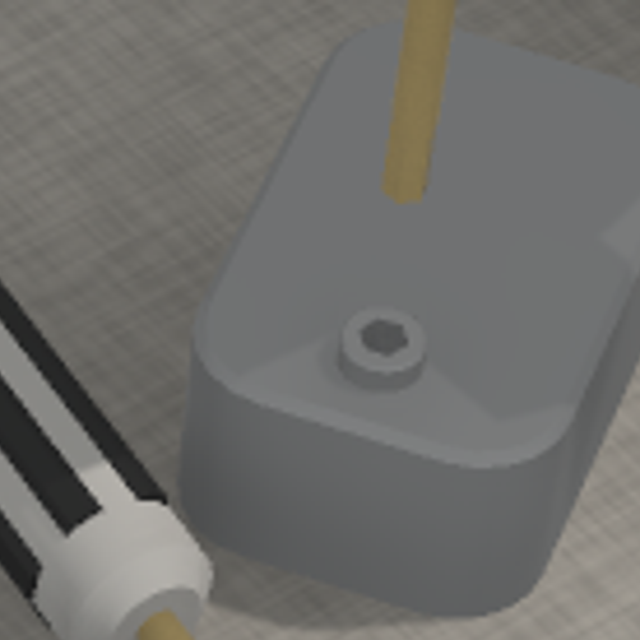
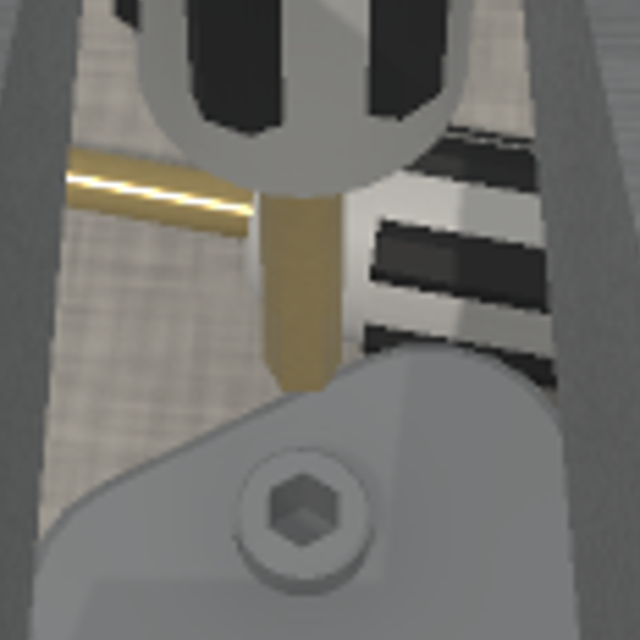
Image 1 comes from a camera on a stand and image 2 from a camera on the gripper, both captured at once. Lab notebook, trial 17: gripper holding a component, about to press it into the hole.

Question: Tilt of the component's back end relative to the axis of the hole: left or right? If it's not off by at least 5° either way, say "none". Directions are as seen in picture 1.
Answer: none
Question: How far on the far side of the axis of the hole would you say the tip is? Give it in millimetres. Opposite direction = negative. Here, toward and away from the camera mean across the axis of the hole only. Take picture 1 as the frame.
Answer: -0.2
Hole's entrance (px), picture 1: (383, 337)
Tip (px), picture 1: (404, 189)
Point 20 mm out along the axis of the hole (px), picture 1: (403, 197)
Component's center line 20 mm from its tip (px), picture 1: (425, 42)
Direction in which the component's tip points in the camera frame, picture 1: [-0.05, 0.57, 0.82]
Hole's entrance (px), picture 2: (303, 509)
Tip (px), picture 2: (302, 362)
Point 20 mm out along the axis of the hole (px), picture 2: (304, 375)
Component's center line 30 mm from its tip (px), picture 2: (301, 109)
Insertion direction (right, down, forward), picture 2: [0.04, 0.63, 0.78]
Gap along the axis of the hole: 21.3 mm
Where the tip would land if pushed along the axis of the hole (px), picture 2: (301, 507)
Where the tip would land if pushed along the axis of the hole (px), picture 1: (383, 338)
